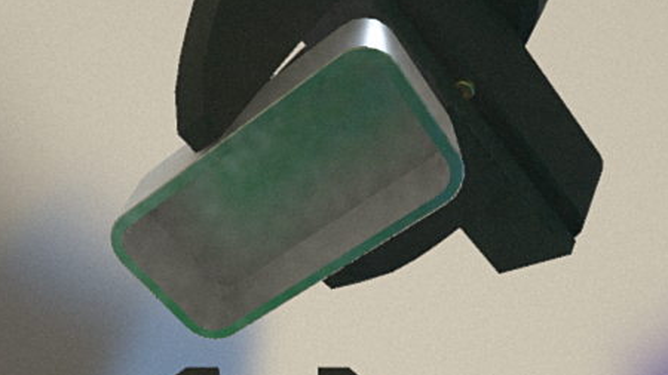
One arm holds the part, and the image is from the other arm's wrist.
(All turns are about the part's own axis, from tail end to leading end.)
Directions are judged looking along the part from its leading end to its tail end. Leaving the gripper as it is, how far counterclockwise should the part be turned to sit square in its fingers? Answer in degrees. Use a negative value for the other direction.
4
